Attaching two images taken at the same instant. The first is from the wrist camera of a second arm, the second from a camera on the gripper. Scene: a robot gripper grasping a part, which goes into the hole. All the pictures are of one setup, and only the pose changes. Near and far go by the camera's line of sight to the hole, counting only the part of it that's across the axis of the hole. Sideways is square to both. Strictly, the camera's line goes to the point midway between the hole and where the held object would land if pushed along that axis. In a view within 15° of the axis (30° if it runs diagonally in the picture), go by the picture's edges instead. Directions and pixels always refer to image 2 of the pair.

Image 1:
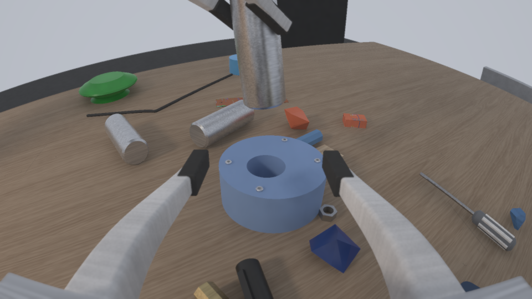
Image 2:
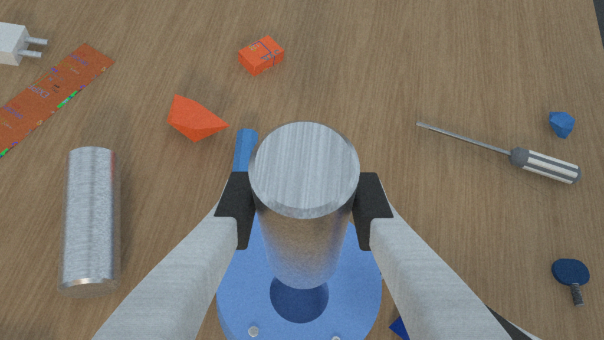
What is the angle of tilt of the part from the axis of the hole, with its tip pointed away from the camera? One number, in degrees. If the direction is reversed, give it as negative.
5.7
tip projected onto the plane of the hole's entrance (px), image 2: [289, 287]
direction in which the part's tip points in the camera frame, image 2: [0.00, 0.45, 0.89]

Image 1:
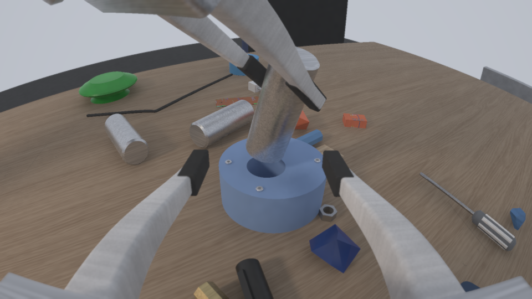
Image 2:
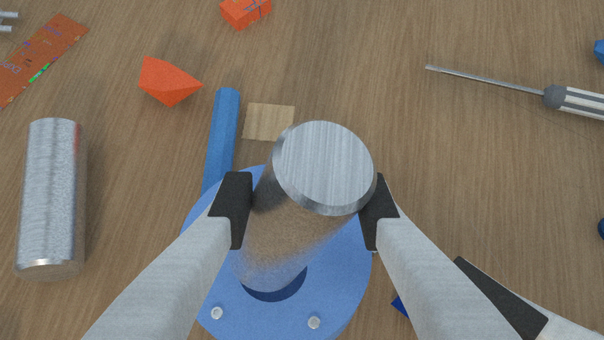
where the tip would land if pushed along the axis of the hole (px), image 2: [266, 265]
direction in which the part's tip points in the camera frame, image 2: [-0.29, 0.47, 0.84]

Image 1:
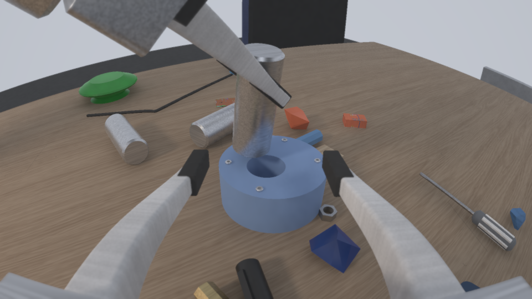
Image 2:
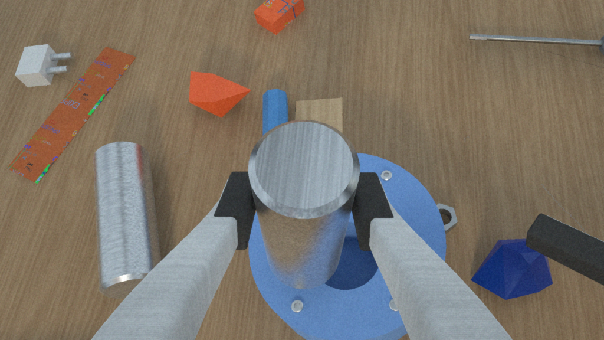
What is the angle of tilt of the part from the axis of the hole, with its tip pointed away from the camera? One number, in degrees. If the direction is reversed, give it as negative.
3.5
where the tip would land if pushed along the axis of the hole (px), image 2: [306, 260]
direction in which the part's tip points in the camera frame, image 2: [0.00, 0.45, 0.89]

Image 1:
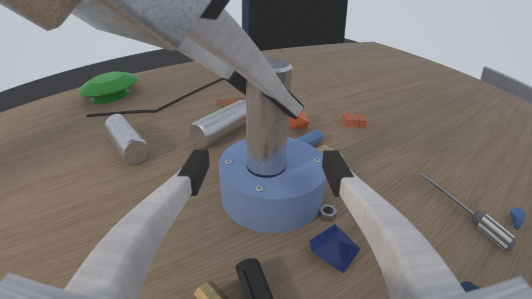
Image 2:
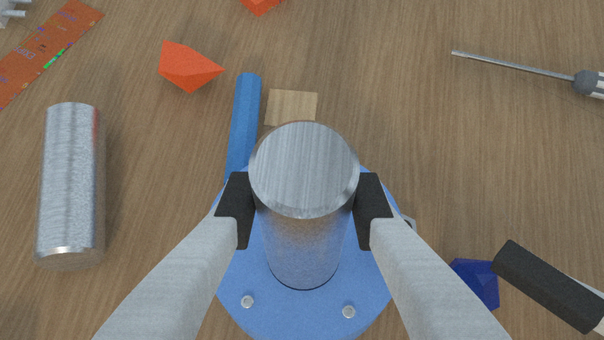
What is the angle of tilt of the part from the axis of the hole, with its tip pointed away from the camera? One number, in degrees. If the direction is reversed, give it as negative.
0.0
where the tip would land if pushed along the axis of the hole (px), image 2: [303, 254]
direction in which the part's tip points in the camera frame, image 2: [0.00, 0.45, 0.89]

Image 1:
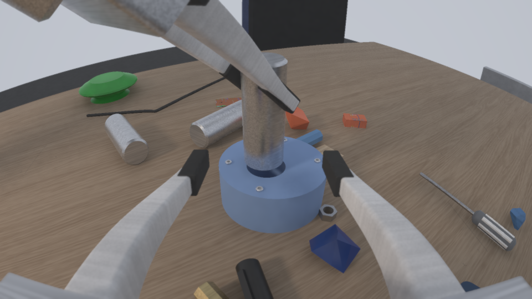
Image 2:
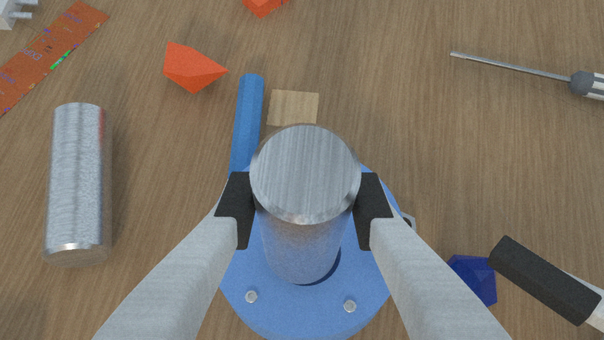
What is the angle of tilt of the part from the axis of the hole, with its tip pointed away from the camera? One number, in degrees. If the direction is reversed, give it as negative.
2.5
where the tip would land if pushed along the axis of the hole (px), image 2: [301, 252]
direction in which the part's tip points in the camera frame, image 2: [-0.02, 0.41, 0.91]

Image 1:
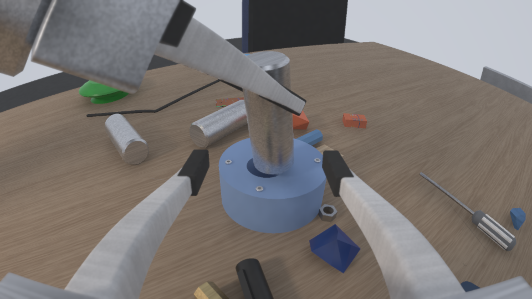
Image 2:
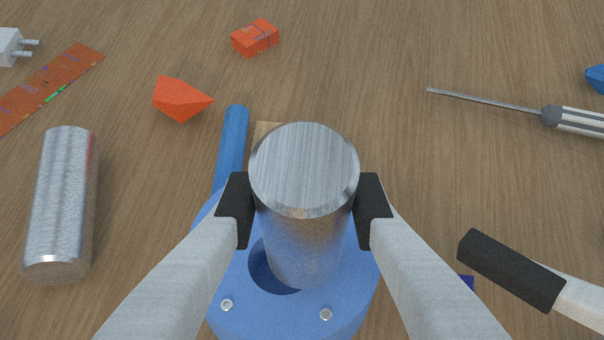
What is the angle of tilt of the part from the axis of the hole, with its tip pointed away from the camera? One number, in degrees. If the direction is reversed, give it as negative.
8.5
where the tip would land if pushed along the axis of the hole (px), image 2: [303, 262]
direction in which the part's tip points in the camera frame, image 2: [0.00, 0.45, 0.89]
